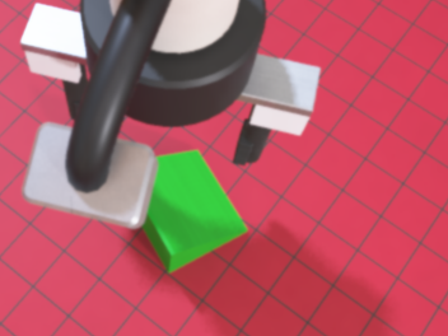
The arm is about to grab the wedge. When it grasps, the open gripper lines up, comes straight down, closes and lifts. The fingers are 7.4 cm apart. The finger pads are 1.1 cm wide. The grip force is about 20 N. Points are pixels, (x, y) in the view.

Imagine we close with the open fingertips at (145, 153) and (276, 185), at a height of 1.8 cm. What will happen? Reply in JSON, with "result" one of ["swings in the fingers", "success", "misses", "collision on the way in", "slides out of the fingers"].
{"result": "slides out of the fingers"}
